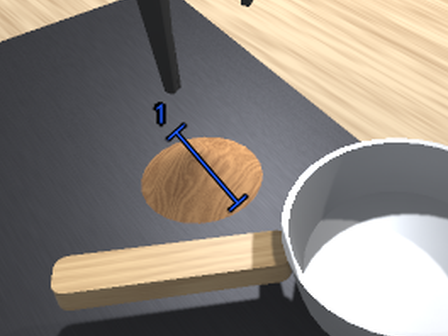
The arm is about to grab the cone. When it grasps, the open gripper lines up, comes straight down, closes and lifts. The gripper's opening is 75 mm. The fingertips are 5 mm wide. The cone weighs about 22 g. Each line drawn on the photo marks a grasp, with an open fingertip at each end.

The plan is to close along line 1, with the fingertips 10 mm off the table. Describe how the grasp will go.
It slips out of the fingers as they lift.
